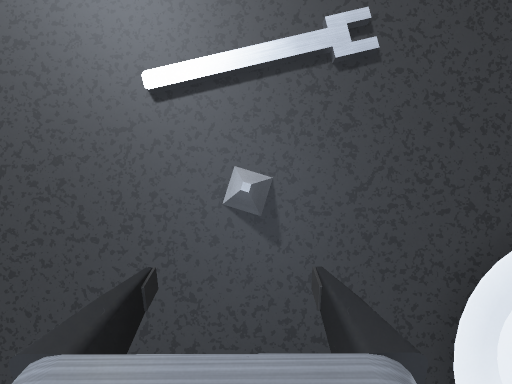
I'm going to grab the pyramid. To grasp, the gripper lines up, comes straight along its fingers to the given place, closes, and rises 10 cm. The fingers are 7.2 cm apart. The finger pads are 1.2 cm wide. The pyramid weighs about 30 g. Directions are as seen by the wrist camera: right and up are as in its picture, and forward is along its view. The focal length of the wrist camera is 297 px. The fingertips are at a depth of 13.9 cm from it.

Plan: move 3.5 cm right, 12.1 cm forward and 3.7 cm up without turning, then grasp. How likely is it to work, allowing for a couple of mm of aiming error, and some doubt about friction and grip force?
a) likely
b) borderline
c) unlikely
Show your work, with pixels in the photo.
Open fingertips: [243, 195] and [325, 195]
Their height above the table: 3.2 cm
Way in: a finger hits the pyramid at [242, 193].
Answer: c
